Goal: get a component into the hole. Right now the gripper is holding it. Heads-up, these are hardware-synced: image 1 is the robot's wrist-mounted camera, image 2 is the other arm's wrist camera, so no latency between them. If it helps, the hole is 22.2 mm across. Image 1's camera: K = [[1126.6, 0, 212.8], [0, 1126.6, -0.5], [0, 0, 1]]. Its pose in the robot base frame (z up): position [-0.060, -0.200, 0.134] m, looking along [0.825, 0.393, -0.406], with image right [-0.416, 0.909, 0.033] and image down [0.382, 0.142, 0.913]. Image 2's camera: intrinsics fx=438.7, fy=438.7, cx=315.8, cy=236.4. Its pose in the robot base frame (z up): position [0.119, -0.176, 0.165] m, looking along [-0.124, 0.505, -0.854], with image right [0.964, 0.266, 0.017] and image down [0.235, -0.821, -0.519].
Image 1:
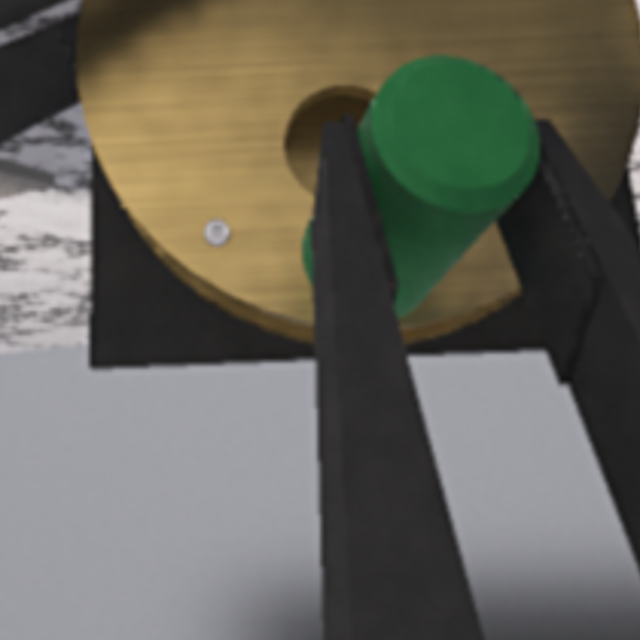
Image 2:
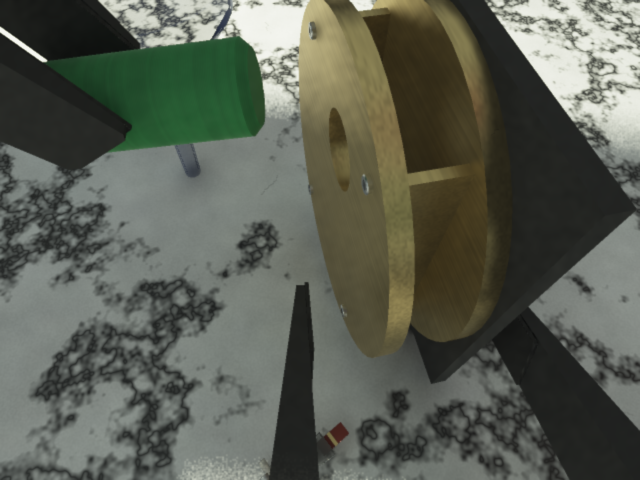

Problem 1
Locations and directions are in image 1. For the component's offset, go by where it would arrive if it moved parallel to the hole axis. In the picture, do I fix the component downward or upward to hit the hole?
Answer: Fix it upward in the picture.

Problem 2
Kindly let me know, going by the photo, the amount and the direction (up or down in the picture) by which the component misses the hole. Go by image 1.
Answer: Down, 24 mm

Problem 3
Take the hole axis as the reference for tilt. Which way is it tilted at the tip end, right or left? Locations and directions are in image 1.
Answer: left

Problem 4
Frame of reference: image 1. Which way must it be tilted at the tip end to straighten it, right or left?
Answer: right

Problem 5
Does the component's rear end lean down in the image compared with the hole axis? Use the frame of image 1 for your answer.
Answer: no

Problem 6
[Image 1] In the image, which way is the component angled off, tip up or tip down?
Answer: Tip down
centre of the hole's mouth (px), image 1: (346, 143)
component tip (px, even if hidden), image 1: (364, 260)
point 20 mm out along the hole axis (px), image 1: (352, 108)
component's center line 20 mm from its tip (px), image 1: (398, 212)
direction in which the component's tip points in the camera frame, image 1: [-0.12, 0.53, 0.84]
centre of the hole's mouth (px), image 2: (338, 150)
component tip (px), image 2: (257, 86)
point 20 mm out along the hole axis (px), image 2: (264, 162)
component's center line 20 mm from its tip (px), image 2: (166, 97)
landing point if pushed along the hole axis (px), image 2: (345, 74)
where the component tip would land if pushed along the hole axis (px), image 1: (357, 282)
